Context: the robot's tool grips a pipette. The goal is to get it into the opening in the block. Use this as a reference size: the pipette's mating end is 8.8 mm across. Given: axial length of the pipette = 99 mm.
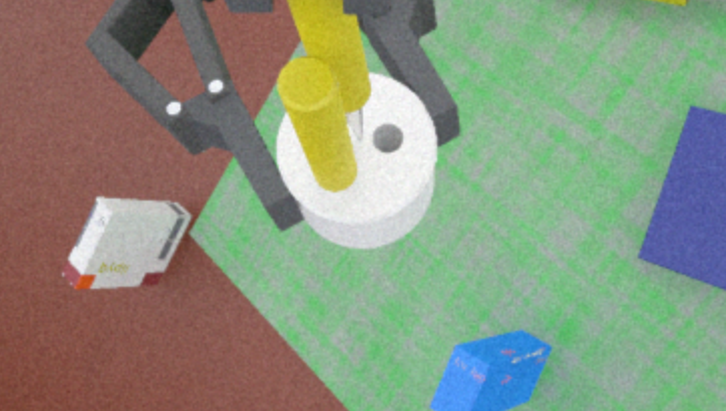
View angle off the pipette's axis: 23 degrees
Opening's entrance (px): (387, 138)

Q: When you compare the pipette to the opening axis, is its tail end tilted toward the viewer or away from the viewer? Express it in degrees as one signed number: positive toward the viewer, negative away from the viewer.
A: -3

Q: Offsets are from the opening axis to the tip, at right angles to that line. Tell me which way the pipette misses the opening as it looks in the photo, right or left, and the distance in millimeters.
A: Left, 8.3 millimeters

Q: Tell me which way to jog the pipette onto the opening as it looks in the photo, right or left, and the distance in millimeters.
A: Right, 8.3 millimeters
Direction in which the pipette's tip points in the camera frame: [0.10, 0.34, 0.94]
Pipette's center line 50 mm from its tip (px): (337, 60)
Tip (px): (360, 137)
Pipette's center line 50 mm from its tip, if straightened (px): (346, 67)
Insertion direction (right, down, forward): [0.06, 0.30, 0.95]
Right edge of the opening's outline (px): (403, 135)
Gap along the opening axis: 0.4 mm
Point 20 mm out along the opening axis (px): (385, 113)

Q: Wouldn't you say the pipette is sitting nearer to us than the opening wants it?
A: No

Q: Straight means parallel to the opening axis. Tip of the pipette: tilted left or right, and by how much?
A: Right by 2°

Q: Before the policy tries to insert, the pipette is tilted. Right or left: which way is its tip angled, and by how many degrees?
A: Right, 2 degrees
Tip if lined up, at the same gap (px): (387, 137)
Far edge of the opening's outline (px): (385, 123)
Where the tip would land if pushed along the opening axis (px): (360, 138)
